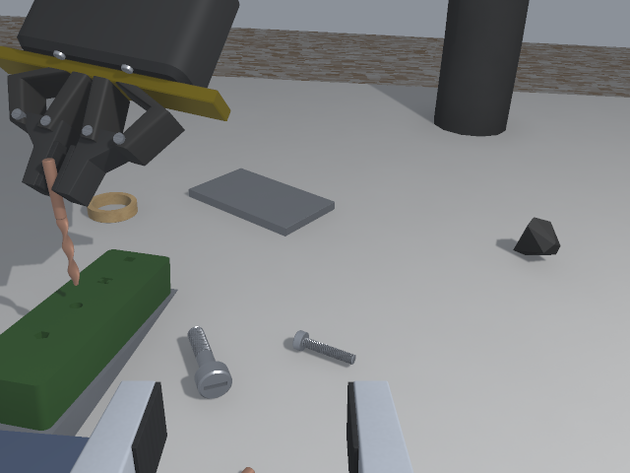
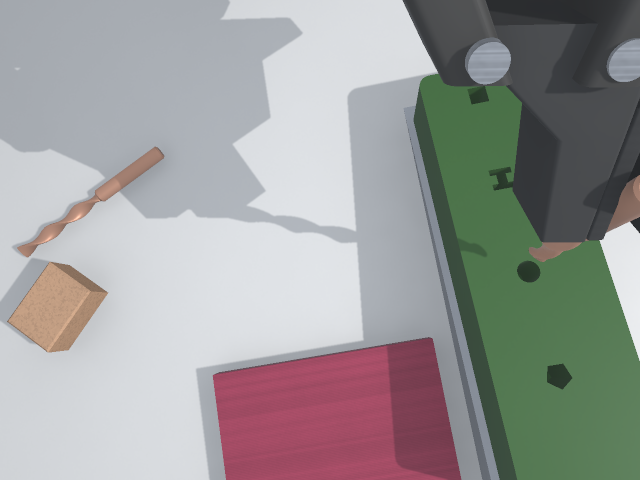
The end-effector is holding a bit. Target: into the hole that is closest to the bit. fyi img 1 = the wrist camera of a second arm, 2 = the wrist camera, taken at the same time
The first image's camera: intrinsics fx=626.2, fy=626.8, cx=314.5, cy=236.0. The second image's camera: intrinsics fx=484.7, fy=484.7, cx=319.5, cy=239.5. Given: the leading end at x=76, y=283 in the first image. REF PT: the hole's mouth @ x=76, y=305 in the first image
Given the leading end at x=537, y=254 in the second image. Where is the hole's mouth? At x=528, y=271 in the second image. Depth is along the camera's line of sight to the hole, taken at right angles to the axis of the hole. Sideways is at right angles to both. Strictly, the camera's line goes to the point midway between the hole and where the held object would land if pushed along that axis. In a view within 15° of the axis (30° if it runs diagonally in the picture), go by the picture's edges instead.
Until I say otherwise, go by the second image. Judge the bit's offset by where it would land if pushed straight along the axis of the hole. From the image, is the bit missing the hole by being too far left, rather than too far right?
Yes

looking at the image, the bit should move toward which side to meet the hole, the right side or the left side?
the right side

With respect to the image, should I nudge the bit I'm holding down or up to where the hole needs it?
down

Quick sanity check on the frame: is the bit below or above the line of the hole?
Above

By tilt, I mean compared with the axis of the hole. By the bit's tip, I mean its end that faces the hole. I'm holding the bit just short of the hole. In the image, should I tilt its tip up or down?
Down

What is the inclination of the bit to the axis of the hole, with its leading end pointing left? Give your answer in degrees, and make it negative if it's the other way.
-4

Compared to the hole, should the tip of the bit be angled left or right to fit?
Left.

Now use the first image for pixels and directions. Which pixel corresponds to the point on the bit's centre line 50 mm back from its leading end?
x=51, y=177

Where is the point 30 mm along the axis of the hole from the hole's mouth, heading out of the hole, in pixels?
x=70, y=243

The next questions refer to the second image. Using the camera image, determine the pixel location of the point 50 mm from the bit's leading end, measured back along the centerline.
x=628, y=202

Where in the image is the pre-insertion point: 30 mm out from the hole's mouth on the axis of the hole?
x=576, y=242

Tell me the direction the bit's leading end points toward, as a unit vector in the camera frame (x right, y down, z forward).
[0.17, 0.18, 0.97]

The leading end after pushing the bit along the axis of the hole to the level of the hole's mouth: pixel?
x=524, y=263

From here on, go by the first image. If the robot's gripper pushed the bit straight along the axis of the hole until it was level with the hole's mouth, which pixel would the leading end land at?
x=77, y=303
